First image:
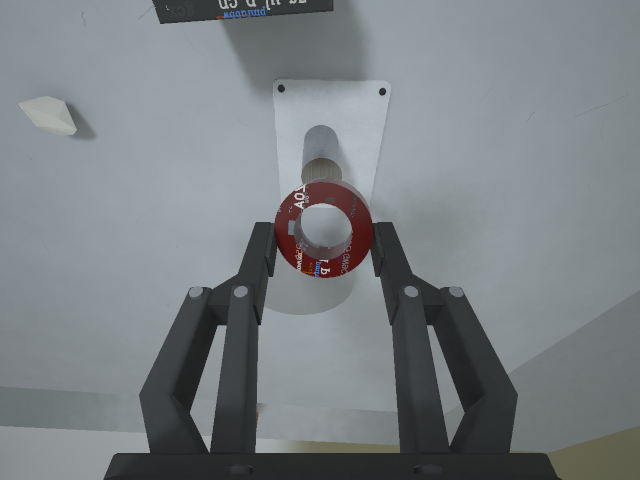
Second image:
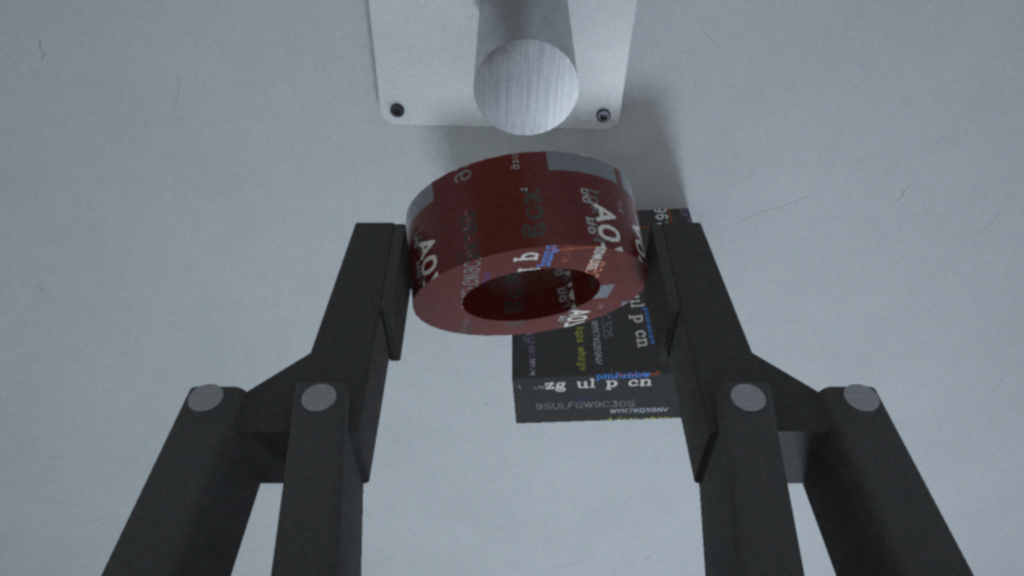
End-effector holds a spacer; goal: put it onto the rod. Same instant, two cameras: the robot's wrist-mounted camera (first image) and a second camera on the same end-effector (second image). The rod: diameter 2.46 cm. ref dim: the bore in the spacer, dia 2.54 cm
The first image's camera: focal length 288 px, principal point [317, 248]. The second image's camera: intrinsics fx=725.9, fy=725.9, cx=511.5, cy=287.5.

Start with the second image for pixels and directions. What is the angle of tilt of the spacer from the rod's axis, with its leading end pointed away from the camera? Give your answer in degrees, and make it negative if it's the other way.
-24

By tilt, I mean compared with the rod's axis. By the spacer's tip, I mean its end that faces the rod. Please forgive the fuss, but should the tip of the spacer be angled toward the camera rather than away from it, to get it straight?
No

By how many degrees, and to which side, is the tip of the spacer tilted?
7° to the left

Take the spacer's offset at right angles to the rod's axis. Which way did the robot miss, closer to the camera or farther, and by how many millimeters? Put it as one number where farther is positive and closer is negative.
+1.1 mm

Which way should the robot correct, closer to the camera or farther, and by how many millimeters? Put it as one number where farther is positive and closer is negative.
-1.1 mm
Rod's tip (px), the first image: [321, 177]
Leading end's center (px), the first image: [326, 222]
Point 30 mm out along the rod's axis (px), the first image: [322, 206]
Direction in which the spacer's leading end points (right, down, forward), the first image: [0.13, -0.34, 0.93]
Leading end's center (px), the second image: [519, 212]
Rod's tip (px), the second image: [525, 89]
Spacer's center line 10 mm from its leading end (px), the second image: [526, 260]
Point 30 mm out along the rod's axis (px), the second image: [528, 163]
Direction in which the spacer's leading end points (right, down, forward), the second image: [-0.13, -0.92, 0.37]
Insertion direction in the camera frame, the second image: [0.00, -0.70, 0.72]
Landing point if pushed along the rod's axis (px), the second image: [517, 94]
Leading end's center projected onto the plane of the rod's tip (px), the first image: [324, 175]
